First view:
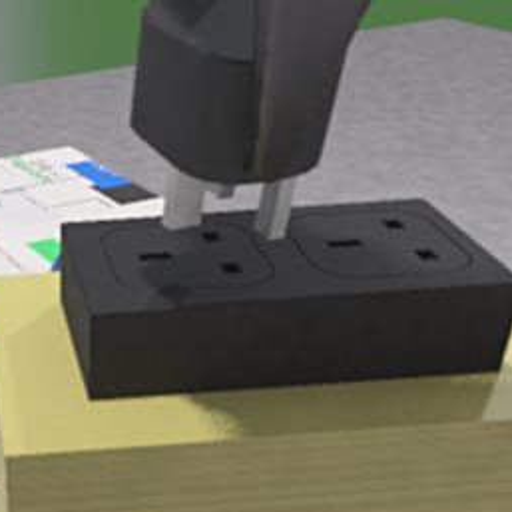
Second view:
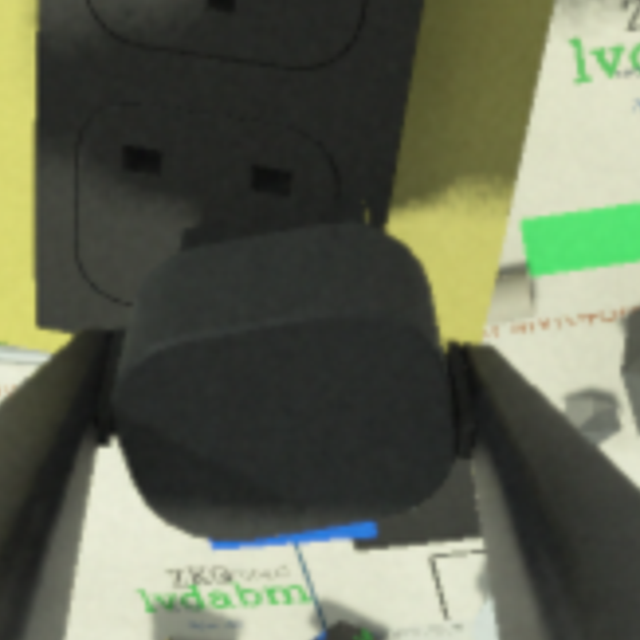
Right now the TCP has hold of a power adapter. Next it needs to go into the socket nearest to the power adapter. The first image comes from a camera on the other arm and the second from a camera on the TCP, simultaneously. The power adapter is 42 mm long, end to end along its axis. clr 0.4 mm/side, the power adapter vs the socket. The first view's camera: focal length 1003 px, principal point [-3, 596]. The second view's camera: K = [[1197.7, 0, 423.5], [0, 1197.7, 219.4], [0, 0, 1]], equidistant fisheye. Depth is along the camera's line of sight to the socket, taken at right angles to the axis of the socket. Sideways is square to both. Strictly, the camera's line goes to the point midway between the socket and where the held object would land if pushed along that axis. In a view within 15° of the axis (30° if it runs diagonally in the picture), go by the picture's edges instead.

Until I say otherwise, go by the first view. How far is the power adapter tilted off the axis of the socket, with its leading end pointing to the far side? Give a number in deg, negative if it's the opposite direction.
6

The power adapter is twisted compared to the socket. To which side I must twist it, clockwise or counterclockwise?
Clockwise

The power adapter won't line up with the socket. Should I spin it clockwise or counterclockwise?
Spin it 18° clockwise.

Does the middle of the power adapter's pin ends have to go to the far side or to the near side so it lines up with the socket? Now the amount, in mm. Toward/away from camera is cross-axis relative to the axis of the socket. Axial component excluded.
far side, 16.2 mm

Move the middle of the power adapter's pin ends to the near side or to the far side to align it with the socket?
far side

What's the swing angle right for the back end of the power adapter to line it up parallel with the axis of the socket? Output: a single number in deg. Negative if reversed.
-5

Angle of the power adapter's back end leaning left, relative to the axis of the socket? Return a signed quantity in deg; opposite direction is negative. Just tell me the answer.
-5

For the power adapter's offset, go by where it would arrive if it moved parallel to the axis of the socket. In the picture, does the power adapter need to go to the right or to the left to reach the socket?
It needs to go to the left.

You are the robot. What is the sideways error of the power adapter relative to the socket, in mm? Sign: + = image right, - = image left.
+5.1 mm
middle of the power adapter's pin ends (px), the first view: [208, 220]
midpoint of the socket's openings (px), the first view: [184, 254]
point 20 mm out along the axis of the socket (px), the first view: [190, 173]
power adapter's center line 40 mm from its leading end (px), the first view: [240, 34]
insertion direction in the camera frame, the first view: [0.04, 0.77, 0.64]
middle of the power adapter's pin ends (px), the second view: [288, 275]
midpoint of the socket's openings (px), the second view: [201, 220]
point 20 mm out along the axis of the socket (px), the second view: [175, 281]
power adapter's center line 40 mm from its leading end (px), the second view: [285, 426]
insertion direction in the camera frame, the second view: [0.04, -0.47, 0.88]
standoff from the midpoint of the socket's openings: 14.4 mm
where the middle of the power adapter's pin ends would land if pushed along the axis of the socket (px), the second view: [300, 231]
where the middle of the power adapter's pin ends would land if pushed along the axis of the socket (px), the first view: [202, 279]
